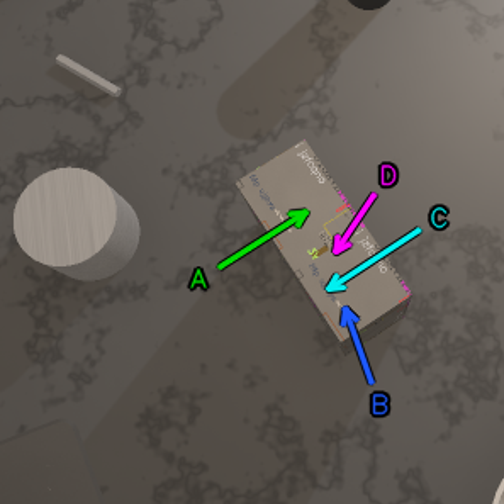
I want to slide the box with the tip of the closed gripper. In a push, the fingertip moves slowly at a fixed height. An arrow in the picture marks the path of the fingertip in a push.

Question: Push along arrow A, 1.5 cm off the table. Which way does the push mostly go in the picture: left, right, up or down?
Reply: right

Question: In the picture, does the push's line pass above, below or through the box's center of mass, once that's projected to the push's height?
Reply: Above it

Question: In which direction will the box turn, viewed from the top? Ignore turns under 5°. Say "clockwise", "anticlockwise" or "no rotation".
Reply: clockwise
